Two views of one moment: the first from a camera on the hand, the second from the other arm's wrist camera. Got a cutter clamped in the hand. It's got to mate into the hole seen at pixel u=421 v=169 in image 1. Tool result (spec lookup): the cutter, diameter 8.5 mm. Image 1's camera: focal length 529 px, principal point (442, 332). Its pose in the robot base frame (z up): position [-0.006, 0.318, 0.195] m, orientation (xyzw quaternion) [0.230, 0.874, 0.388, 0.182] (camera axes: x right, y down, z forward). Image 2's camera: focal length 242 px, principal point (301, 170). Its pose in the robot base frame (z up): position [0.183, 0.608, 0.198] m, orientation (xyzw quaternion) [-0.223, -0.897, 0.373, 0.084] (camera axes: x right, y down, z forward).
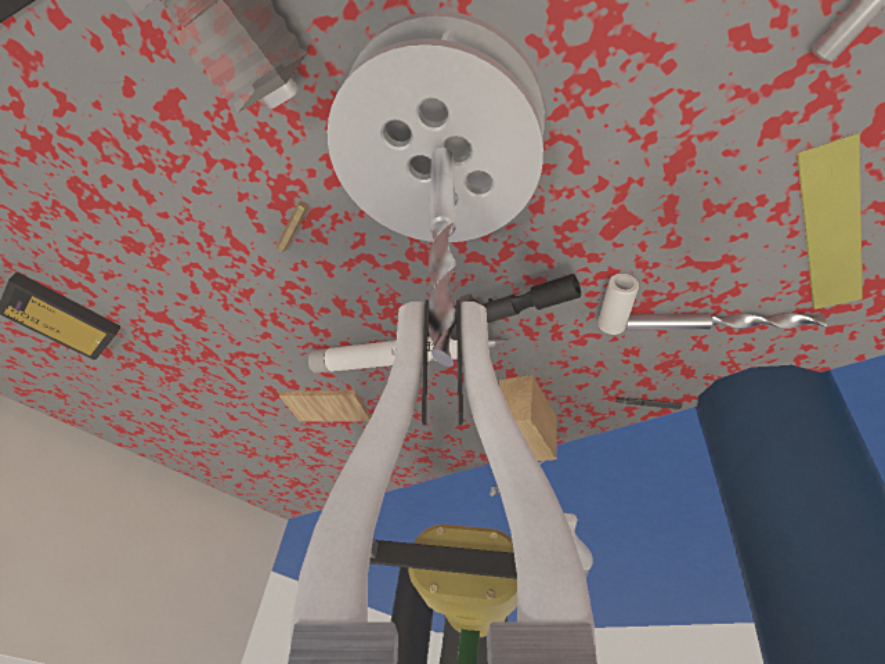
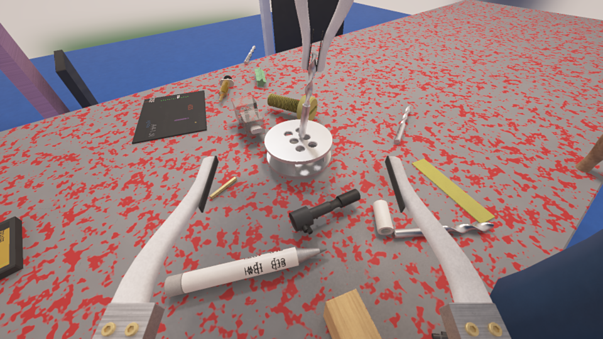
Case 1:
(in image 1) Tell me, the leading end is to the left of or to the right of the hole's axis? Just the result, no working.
right
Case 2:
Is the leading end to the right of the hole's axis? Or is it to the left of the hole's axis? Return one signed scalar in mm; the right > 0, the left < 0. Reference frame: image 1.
6.3
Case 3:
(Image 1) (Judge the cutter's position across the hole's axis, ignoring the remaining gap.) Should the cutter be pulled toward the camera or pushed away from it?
pushed
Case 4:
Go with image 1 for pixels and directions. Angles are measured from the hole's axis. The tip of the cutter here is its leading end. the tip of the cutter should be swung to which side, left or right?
right
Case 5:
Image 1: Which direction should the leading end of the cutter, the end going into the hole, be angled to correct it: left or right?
right
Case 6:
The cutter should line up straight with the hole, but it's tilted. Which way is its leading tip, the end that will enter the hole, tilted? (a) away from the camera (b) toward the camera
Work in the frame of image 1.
a
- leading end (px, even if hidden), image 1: (442, 156)
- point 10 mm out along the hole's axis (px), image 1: (417, 184)
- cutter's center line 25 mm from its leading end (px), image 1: (442, 195)
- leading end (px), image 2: (301, 136)
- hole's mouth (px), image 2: (294, 140)
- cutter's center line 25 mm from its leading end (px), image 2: (304, 118)
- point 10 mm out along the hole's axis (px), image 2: (293, 134)
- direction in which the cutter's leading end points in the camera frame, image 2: [-0.13, 0.71, 0.70]
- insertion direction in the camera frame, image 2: [0.02, 0.71, 0.71]
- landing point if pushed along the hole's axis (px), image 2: (301, 137)
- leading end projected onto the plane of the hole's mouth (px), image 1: (443, 153)
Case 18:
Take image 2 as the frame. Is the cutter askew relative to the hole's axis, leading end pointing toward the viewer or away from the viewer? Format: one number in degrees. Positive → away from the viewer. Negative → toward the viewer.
0
